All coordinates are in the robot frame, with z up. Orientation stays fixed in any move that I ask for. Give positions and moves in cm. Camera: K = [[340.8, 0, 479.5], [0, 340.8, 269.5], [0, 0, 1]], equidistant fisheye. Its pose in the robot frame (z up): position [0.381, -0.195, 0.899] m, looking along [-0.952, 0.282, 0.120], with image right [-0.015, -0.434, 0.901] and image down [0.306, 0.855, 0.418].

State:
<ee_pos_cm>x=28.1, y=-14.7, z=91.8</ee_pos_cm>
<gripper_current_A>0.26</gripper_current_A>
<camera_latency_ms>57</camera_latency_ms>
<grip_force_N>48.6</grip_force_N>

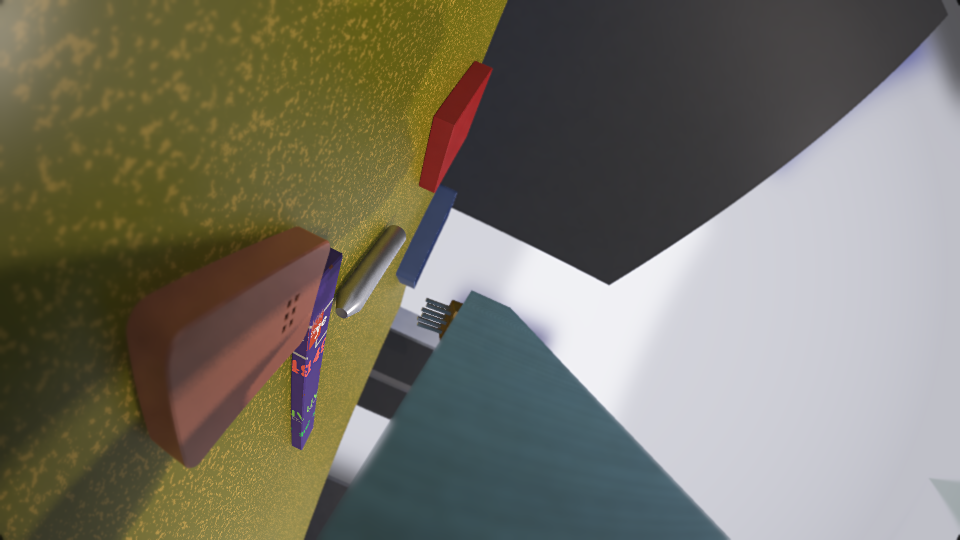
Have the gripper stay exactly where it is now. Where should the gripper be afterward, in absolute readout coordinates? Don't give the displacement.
x=28.1, y=-14.7, z=91.8
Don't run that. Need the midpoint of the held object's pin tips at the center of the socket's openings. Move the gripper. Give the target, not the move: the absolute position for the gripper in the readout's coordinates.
x=31.3, y=-14.8, z=89.0
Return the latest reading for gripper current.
0.26 A
